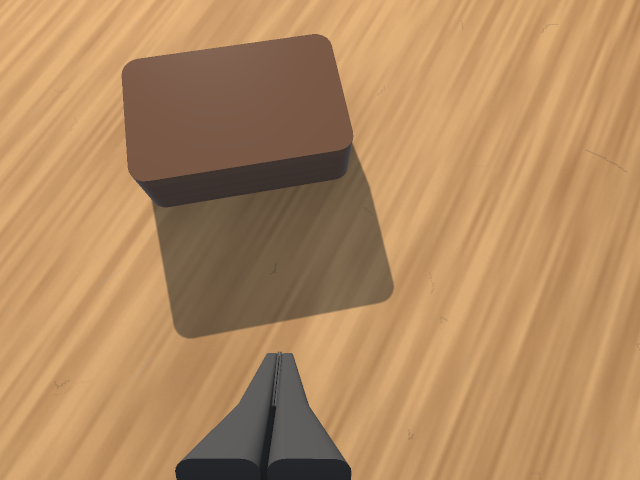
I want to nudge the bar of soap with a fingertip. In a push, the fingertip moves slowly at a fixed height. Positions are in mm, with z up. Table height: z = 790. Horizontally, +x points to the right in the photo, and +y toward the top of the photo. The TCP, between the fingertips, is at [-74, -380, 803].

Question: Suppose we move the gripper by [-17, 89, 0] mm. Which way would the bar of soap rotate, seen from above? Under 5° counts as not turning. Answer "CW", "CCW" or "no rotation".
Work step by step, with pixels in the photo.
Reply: The push goes from [280, 368] to [242, 129].
In the photo, it goes mostly up.
The center of mass is at [240, 121].
The push's line passes through the center of mass.
Pushing up, through the center of mass, slides it with almost no turn.
Answer: no rotation
